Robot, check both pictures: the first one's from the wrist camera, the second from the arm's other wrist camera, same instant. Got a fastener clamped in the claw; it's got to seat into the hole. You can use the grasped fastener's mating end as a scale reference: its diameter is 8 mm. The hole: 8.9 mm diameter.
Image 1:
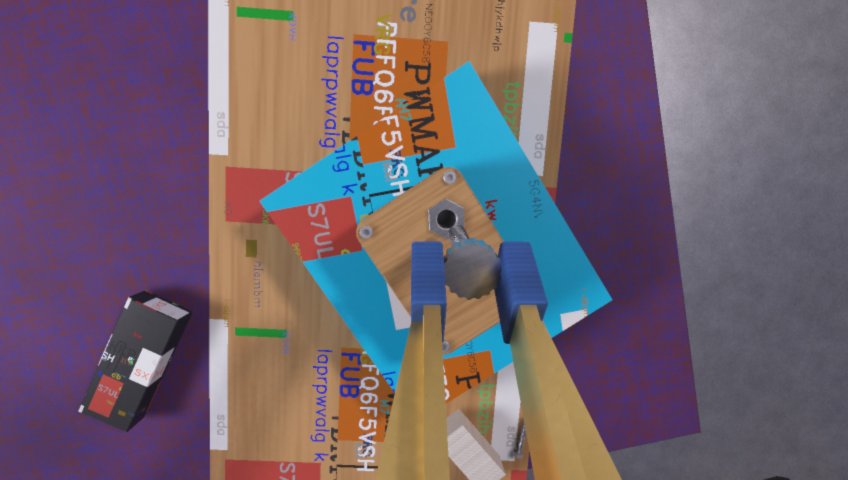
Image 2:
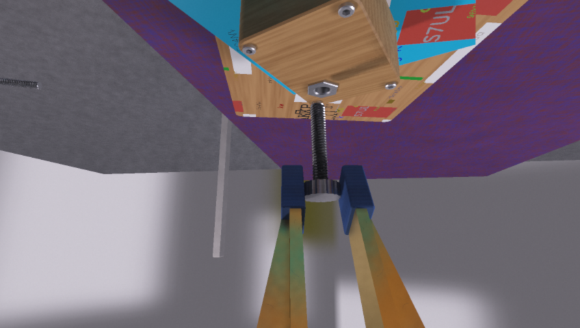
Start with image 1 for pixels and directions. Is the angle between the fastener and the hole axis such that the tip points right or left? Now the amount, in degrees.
right, 1°
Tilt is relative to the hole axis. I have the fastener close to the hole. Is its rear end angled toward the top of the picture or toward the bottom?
Bottom
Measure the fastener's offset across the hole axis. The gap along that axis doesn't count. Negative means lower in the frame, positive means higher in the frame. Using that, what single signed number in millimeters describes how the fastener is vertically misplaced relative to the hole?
-5.1 mm
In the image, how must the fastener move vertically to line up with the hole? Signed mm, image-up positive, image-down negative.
+5.1 mm
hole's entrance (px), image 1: x=446, y=219
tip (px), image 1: x=456, y=233
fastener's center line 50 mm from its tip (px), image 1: x=471, y=270
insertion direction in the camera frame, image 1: [-0.03, -0.13, 0.99]
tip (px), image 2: x=317, y=105
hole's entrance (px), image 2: x=322, y=90
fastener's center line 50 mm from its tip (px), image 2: x=321, y=194
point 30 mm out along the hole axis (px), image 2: x=323, y=140
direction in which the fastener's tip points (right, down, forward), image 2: [0.00, -0.94, 0.34]
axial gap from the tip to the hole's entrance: 11.5 mm
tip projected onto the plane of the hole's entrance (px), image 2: x=317, y=86
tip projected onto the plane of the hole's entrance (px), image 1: x=454, y=230
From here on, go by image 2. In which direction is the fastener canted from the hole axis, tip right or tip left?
left
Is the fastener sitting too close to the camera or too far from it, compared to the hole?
Too close
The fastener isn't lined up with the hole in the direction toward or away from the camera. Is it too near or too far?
Too near
